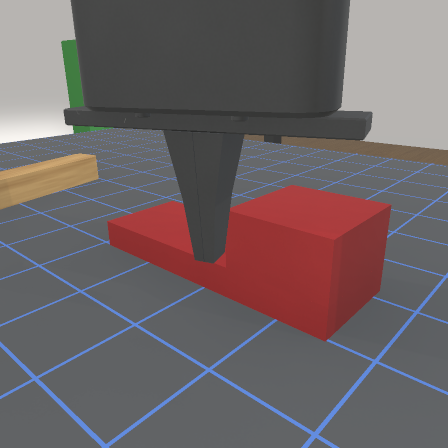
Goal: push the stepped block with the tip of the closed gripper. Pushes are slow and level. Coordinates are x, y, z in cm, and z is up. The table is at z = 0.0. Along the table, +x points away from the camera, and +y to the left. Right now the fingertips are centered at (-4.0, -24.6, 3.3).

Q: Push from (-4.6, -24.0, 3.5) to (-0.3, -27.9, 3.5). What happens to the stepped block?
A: It slides, and turns counterclockwise by about 20° (seen from above).
